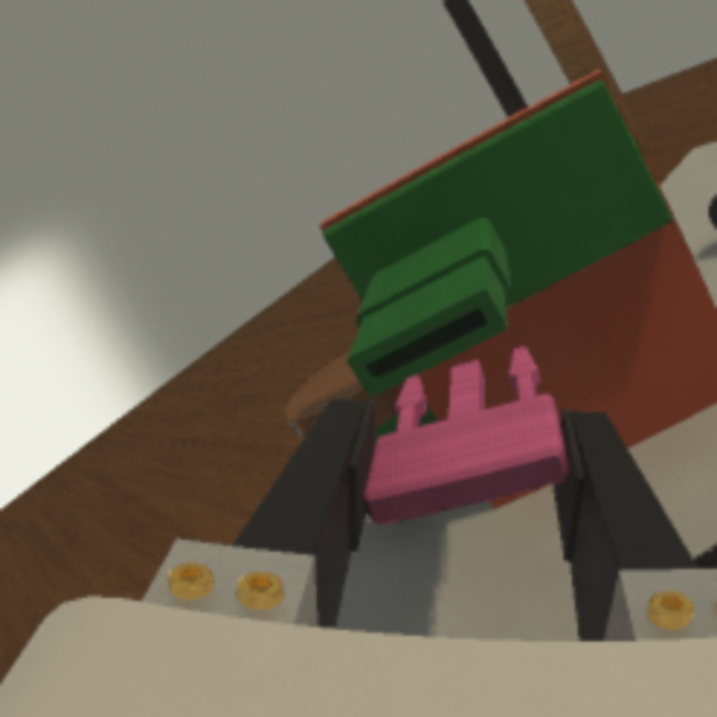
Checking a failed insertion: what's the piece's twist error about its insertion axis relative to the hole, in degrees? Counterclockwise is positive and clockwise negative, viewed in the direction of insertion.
-12°
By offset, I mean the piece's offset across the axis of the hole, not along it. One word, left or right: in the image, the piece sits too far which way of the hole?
right
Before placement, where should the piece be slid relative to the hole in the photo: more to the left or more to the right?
It should be slid more to the left.
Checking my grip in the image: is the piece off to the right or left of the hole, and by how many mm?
Right, 10.4 mm
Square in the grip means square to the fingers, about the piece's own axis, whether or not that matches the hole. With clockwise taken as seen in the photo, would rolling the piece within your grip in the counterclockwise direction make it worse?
Yes
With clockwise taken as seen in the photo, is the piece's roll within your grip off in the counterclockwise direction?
Yes
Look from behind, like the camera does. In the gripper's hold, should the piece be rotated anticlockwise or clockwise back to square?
It should be rotated clockwise by 20 degrees.
